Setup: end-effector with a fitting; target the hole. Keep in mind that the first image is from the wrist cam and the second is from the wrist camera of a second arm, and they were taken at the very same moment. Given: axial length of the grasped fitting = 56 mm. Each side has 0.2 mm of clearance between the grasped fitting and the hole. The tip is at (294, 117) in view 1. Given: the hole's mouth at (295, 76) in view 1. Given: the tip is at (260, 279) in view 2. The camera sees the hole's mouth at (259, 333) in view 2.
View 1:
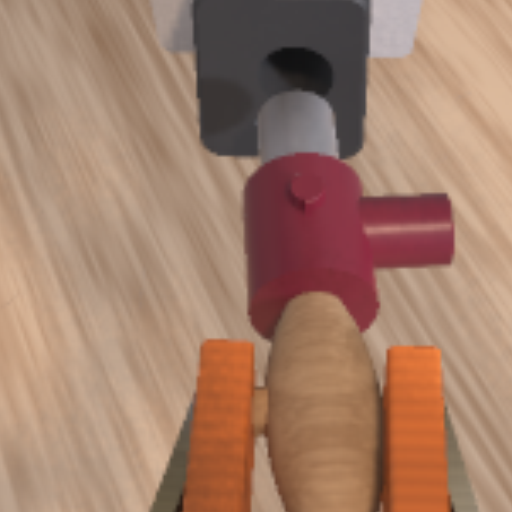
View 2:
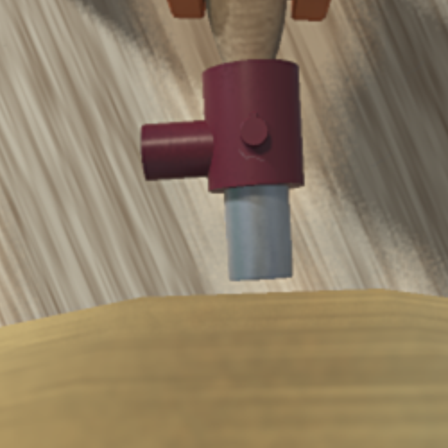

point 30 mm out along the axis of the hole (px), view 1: (285, 254)
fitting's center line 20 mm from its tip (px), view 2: (253, 140)
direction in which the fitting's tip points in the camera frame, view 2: [0.06, 1.00, 0.05]
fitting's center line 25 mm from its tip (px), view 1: (310, 275)
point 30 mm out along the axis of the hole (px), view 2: (270, 125)
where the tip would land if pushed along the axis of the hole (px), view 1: (297, 75)
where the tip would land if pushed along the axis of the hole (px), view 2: (258, 333)
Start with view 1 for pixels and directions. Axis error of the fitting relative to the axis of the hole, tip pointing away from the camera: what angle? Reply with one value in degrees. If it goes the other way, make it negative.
-1
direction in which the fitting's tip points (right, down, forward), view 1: [-0.07, -0.70, 0.71]
